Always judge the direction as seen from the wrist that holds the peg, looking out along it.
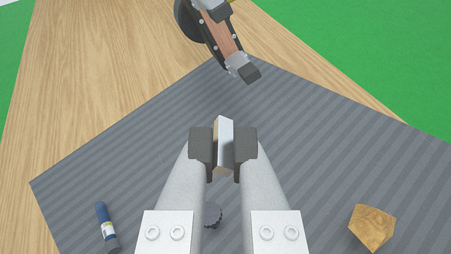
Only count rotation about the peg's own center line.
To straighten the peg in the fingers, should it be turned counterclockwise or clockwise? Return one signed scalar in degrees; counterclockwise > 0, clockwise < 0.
29

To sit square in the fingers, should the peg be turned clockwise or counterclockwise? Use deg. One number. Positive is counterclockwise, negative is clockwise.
29
